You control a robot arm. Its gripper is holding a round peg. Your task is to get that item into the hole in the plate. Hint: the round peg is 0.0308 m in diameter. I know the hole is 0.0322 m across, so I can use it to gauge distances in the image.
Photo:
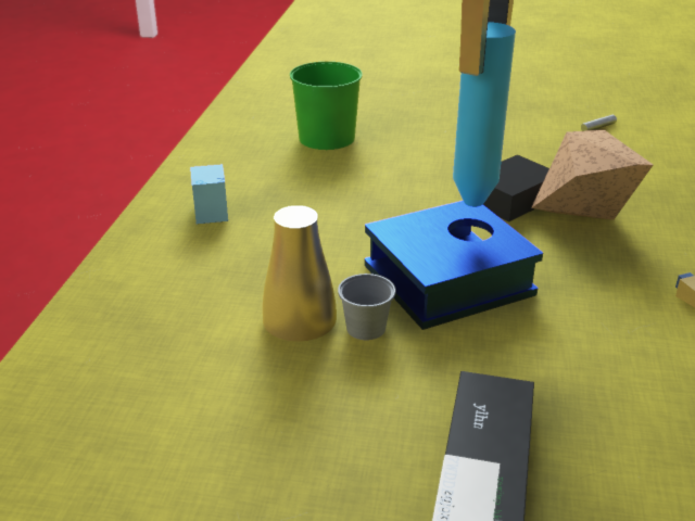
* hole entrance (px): (470, 229)
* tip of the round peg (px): (473, 202)
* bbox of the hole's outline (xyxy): [447, 218, 493, 241]
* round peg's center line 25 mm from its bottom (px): (476, 169)
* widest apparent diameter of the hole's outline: 47 px
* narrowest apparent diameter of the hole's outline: 23 px
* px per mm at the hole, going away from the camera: 0.7
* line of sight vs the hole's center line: 59.7°
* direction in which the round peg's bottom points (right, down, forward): [0.00, 0.84, 0.54]
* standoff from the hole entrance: 2.17 cm
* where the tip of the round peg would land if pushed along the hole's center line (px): (471, 229)
